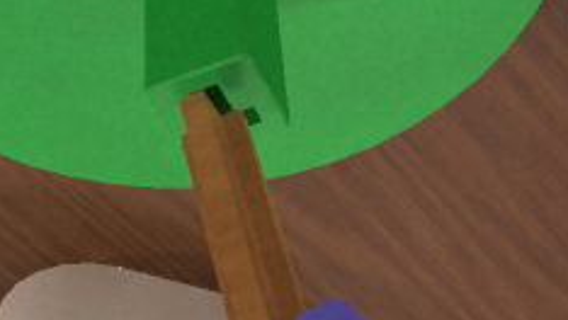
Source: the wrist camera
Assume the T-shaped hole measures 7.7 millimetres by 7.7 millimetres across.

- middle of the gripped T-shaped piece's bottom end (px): [204, 114]
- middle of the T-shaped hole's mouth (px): [217, 110]
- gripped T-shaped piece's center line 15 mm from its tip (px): [234, 221]
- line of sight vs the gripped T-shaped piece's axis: 47.1 deg
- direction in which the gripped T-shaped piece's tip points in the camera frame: [-0.20, -0.62, 0.76]
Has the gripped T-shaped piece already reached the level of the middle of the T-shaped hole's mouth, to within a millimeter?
no
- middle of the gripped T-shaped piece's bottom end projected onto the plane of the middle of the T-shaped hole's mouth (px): [203, 91]
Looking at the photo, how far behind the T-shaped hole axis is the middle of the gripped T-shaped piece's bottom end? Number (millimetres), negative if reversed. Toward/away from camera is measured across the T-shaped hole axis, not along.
-3.1
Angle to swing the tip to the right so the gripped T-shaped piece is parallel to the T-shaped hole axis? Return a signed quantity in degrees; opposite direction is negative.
+9.7
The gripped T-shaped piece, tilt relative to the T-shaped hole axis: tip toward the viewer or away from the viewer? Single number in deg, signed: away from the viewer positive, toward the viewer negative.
-1.4
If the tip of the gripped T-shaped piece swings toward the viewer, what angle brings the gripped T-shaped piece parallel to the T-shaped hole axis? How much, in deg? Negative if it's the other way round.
-1.4
